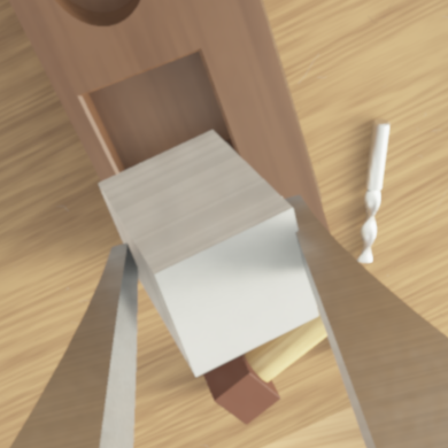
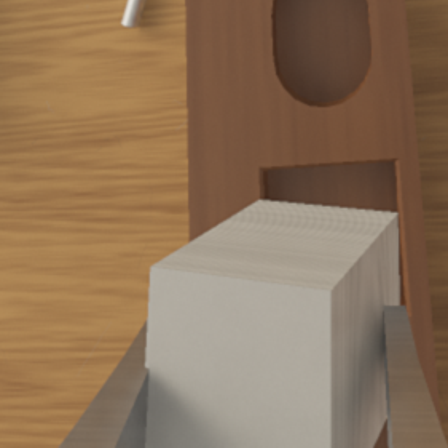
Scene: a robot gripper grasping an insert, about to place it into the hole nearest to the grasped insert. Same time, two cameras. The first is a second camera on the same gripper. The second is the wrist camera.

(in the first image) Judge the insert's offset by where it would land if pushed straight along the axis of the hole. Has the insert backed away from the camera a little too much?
Yes
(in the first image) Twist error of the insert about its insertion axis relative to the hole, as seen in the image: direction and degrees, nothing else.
clockwise 4°
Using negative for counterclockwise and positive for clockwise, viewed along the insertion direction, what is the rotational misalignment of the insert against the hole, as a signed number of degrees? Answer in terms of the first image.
+4°
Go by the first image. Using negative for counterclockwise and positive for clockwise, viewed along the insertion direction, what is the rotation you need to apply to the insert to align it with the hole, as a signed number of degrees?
-4°
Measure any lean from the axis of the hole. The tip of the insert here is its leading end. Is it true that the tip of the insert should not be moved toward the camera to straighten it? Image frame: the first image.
No
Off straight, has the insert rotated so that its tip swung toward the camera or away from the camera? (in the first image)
Away from the camera
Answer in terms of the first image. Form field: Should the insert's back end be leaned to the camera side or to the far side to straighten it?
The back end should be leaned 4° to the far side.
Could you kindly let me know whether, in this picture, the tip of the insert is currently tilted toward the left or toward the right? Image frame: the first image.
The tip is tilted toward the left.
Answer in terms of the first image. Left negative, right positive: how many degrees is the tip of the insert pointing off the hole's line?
-17°
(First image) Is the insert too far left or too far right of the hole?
right
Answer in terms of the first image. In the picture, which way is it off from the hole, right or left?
right
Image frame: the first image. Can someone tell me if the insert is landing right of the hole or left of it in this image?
It's landing right of it.
